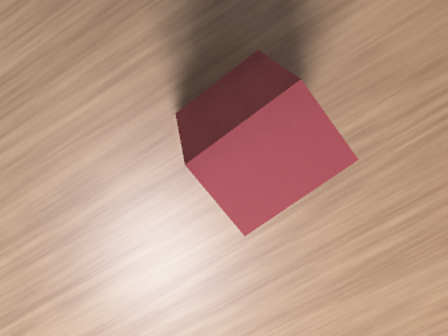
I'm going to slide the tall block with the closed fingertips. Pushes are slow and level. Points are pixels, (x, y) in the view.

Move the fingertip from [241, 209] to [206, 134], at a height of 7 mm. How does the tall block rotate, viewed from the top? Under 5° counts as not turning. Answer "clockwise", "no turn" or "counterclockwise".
clockwise
